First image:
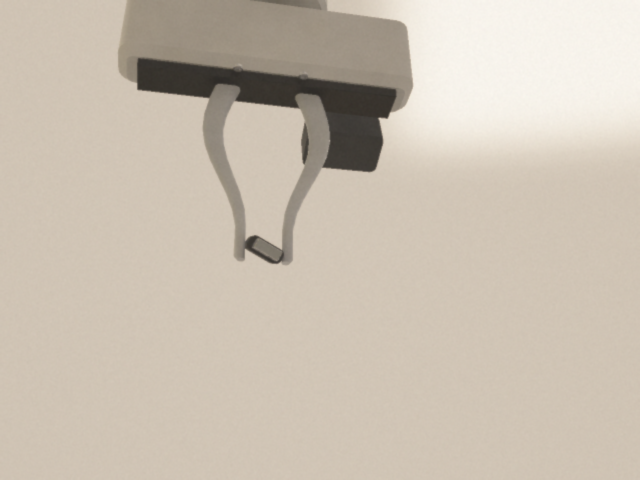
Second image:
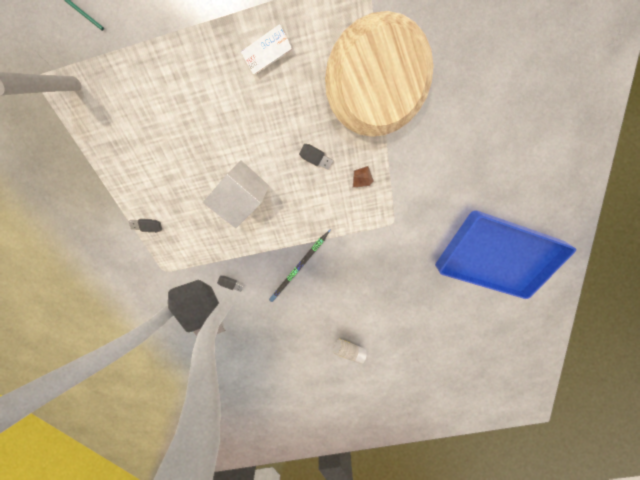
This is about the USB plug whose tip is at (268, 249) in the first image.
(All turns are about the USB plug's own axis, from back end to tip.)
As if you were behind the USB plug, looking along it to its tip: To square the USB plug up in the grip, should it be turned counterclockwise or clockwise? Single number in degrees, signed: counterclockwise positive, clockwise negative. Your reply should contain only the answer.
-25

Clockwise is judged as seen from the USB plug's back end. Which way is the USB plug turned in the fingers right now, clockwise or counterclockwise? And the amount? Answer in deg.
25 deg counterclockwise

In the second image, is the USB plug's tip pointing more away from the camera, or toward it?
away

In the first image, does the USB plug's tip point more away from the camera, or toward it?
toward
